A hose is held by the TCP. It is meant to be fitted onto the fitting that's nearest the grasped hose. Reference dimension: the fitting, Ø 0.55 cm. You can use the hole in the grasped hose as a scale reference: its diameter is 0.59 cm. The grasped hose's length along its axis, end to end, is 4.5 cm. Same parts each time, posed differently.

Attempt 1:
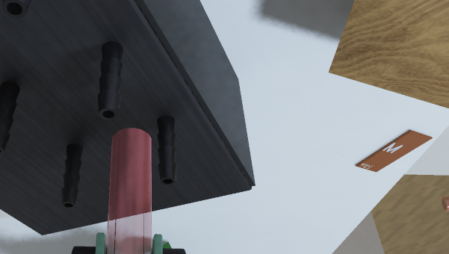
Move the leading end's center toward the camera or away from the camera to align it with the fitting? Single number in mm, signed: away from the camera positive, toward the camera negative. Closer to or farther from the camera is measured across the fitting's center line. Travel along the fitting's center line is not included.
-4.4

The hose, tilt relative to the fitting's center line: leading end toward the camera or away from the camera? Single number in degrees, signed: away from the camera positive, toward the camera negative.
0
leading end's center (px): (131, 138)

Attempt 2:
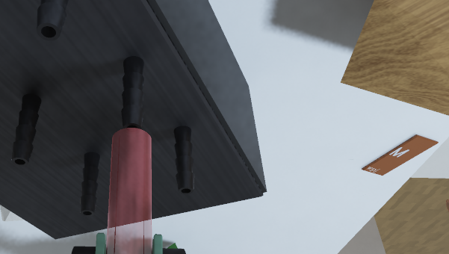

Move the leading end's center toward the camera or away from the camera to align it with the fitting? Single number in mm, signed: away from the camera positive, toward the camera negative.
0.1

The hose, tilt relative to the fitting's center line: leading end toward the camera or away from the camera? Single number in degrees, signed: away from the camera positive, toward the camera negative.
0
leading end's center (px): (131, 138)

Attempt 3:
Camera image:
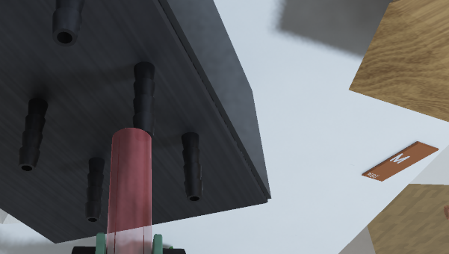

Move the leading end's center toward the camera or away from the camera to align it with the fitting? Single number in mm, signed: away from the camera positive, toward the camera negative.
-0.7

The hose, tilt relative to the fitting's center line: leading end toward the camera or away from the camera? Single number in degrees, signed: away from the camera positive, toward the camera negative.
0
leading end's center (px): (131, 138)

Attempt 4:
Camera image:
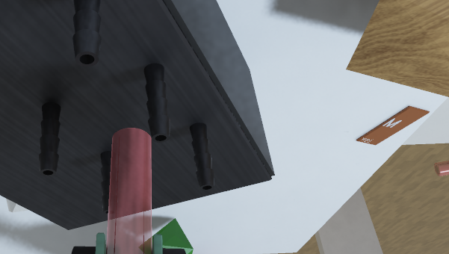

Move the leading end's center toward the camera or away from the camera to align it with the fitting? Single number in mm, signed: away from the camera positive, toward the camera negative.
4.6

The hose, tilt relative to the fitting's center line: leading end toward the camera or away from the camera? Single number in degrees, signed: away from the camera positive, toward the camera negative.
4
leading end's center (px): (131, 138)

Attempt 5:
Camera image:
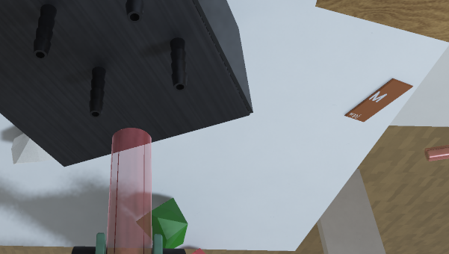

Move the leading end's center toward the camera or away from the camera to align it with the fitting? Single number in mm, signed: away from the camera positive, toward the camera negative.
0.0

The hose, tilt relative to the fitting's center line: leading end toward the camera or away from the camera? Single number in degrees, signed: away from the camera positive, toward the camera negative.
0
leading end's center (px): (131, 138)

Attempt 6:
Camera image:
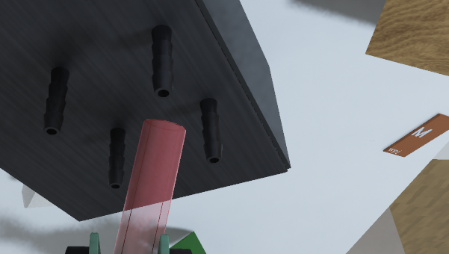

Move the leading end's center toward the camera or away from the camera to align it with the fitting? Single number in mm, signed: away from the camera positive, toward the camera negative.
6.9

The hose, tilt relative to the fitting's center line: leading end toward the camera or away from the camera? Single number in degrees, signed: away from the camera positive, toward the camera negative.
-23
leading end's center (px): (165, 125)

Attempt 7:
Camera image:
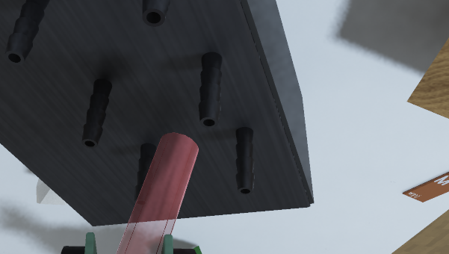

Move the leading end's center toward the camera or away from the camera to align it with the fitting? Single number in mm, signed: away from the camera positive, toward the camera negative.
0.5

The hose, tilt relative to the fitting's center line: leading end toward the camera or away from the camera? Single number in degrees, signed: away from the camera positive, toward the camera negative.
1
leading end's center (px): (179, 144)

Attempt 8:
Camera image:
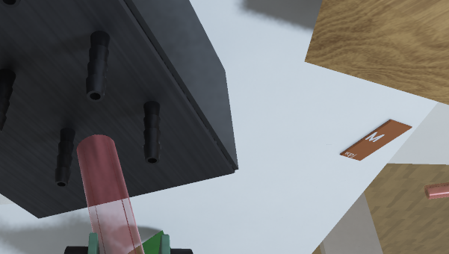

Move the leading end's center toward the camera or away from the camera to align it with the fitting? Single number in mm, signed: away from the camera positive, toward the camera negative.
-1.1

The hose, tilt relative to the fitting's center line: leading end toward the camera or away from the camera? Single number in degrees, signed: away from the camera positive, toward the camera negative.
8
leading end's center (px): (95, 146)
